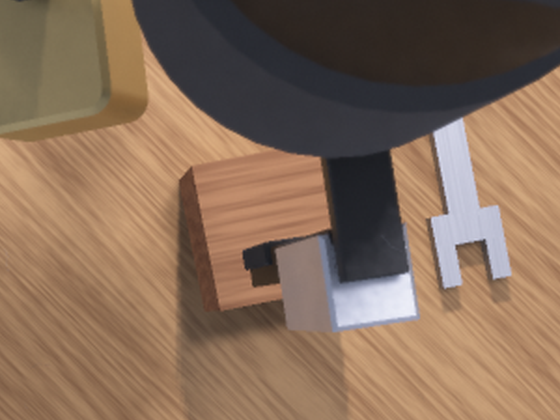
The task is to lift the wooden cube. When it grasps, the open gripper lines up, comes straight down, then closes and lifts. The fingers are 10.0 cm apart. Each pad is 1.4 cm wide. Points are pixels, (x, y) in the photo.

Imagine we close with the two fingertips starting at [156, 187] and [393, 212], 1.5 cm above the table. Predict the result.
It's held firmly, and lifts cleanly.
